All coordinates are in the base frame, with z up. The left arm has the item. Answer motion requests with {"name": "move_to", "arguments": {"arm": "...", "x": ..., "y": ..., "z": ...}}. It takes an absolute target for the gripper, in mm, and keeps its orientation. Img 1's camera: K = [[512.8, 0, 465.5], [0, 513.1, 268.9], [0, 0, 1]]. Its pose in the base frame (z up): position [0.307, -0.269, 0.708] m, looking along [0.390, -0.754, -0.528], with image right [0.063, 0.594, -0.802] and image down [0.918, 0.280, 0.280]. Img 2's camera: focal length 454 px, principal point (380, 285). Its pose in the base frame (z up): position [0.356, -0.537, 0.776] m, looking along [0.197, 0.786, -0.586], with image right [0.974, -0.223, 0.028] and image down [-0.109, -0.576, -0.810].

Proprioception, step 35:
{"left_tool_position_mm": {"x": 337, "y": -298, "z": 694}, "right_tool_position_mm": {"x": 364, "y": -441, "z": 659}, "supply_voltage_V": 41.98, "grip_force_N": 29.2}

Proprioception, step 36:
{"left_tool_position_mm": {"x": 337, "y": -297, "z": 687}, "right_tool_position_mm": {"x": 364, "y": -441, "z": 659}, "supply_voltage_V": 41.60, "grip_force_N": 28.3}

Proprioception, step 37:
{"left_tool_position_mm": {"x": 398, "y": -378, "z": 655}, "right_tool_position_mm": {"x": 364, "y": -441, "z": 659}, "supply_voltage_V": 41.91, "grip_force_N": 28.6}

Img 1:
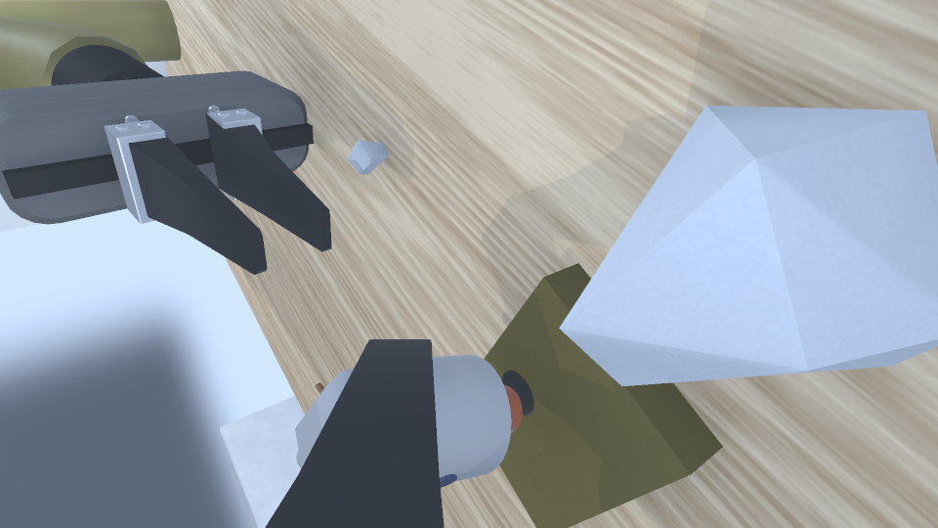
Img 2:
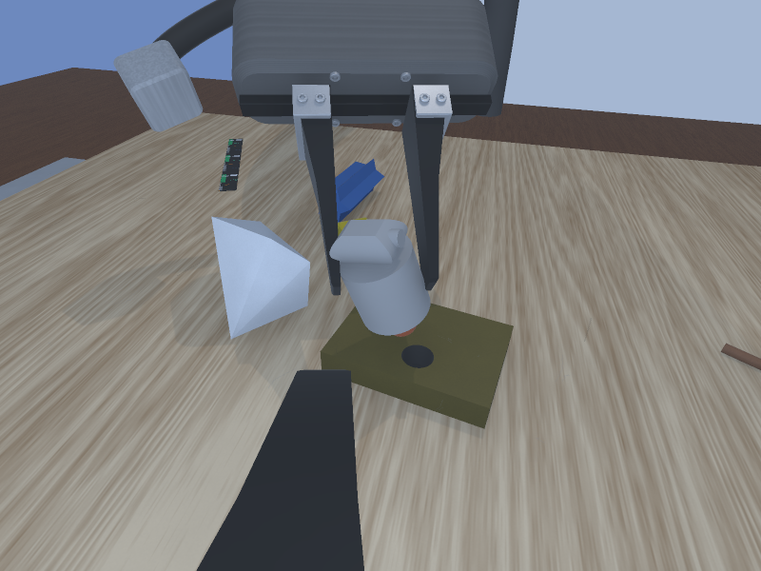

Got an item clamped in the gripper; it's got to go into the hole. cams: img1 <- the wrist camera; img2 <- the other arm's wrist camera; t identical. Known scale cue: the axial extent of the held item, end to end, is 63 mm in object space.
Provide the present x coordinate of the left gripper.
398 mm
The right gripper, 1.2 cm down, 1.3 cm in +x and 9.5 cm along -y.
{"name": "move_to", "arguments": {"arm": "right", "x": 377, "y": -536, "z": 647}}
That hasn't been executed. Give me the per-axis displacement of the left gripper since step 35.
{"x": 61, "y": -80, "z": -39}
